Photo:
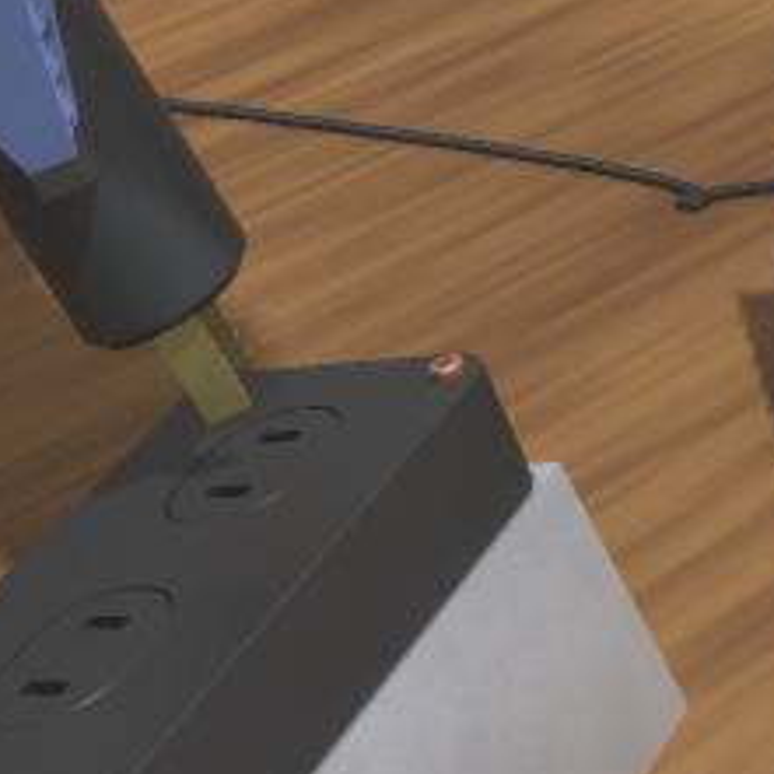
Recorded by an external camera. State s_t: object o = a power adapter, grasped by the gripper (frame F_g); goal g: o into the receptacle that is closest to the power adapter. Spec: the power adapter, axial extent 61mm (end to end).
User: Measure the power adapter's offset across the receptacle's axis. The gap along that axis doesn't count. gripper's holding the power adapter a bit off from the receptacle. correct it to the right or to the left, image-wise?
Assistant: to the left
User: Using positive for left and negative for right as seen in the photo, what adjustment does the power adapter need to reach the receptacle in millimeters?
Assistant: +1.6 mm
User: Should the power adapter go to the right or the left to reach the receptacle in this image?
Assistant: The left
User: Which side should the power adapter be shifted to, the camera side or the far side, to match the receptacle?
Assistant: The camera side, 2.8 mm.
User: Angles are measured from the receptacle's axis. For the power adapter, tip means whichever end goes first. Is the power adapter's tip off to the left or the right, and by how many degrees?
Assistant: The right, 6.7°
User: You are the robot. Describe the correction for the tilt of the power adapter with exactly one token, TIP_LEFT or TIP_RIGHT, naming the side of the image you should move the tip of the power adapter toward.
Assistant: TIP_LEFT
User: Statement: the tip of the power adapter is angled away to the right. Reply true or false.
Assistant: true
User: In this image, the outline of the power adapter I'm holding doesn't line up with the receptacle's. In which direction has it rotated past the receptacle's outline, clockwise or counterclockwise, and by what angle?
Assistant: Counterclockwise, 33.5°.
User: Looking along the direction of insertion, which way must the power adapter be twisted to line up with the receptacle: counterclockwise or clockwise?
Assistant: clockwise
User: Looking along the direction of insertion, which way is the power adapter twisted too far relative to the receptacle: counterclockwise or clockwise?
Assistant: counterclockwise
